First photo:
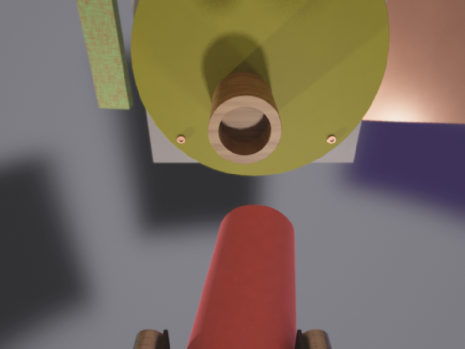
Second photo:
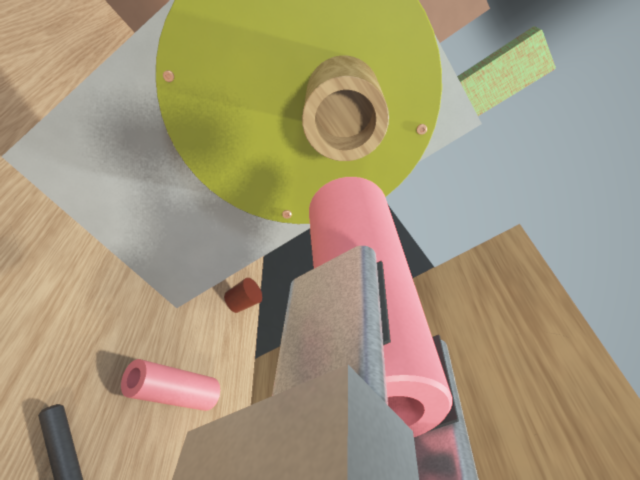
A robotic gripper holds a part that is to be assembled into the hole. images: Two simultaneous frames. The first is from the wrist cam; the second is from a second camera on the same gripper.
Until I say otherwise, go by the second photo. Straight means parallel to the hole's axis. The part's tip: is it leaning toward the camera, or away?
toward
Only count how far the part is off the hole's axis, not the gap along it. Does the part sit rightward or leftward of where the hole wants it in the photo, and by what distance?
Leftward, 2.1 mm
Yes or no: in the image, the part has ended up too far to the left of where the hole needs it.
Yes
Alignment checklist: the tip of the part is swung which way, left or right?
left
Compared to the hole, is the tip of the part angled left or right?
Left.
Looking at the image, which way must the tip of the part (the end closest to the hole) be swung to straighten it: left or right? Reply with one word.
right
